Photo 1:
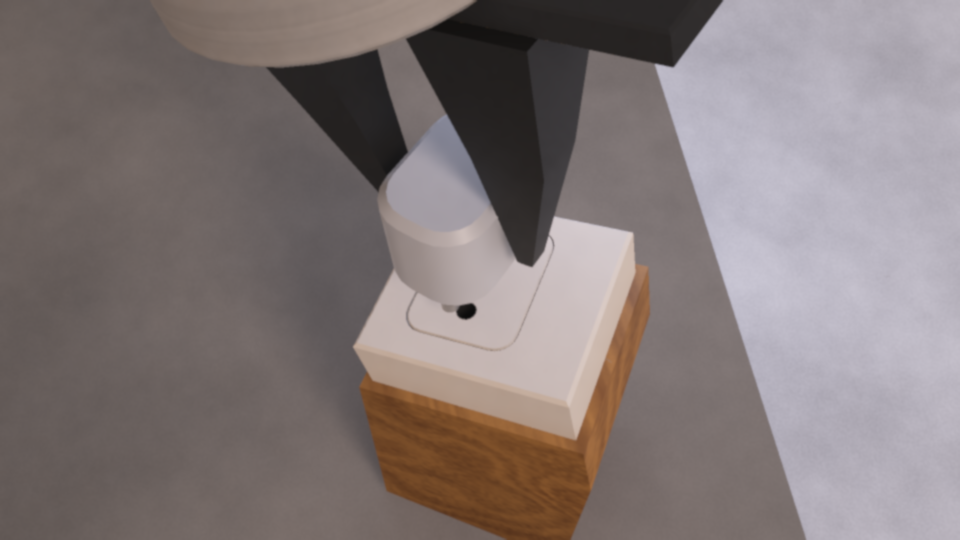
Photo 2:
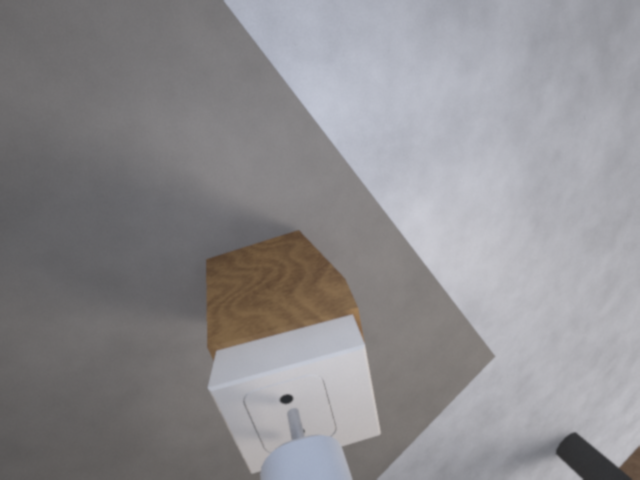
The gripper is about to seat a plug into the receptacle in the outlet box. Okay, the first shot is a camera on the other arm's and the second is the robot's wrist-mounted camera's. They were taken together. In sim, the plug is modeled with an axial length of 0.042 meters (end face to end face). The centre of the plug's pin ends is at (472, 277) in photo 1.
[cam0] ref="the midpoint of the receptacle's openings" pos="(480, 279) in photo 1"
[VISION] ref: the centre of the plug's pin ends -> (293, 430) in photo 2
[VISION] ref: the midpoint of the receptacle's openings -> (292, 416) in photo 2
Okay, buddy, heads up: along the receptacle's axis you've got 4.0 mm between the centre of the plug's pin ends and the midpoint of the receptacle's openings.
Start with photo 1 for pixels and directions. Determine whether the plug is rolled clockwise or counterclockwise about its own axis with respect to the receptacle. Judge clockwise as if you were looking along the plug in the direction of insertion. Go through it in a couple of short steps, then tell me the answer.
Across its tip, its midline runs from (465, 273) to (479, 281)
Matched to the receptacle, that would run from (464, 275) to (480, 279)
So it's rolled about 12° clockwise
Answer: clockwise
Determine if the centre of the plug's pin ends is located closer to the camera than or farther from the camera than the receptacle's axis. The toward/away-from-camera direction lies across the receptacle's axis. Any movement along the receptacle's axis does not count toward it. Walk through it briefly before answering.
Photo 1: tip at (472, 277), receptacle at (480, 279)
Photo 2: tip at (293, 430), receptacle at (292, 416)
Let g be the gap along the axis, d the offset away from photo 1's camera, and s the offset to the right in photo 1
s ≈ -1.7 mm
In photo 1 it looks 1.1 mm out along the axis: 0.58 g + 0.81 d + 0.01 s = 1.1
In photo 2 it looks 4.6 mm out along the axis: 0.79 g - 0.42 d - 0.45 s = 4.6
Solving: g = 4.0 mm, d = -1.5 mm
Answer: closer
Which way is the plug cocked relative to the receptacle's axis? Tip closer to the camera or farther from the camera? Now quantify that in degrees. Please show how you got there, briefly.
If it were straight, the plug would be seen about 36° from end-on
It's seen about 33° from end-on
Its back end leans 36 - 33 = 3° closer to the camera, so its tip points farther from the camera
Answer: farther, 3°
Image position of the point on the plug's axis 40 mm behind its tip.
(459, 172)
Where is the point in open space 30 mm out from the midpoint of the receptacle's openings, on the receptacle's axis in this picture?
(457, 204)
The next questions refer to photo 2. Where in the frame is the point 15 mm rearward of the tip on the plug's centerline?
(301, 472)
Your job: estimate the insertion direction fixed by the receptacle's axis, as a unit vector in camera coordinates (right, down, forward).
[-0.17, -0.39, 0.91]
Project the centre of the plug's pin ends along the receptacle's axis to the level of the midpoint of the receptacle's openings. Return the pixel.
(292, 420)
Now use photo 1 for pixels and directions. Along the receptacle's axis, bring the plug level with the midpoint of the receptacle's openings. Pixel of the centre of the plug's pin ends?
(475, 286)
